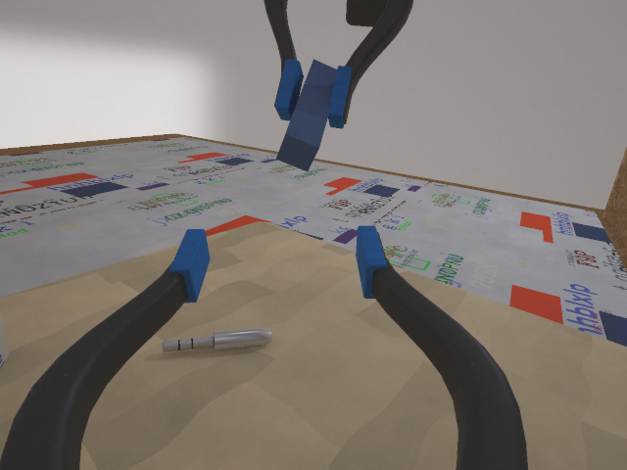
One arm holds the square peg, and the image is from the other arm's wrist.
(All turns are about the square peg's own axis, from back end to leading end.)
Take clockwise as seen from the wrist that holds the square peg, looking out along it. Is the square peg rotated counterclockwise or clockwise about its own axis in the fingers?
counterclockwise
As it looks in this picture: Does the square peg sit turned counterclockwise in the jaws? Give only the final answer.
no
